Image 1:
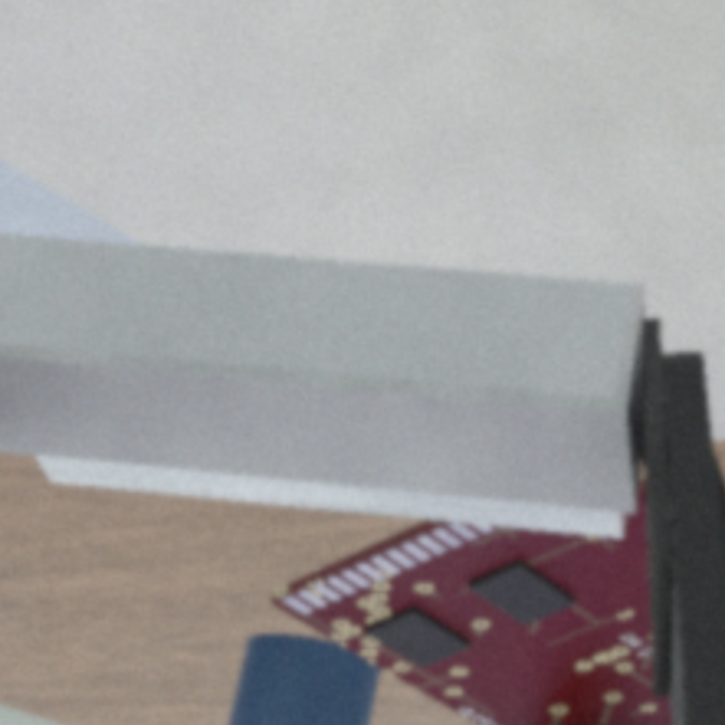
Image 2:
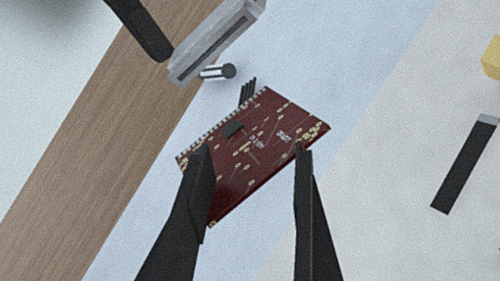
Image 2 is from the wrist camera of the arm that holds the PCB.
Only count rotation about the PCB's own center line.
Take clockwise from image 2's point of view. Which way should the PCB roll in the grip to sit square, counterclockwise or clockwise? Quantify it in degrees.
32 degrees clockwise
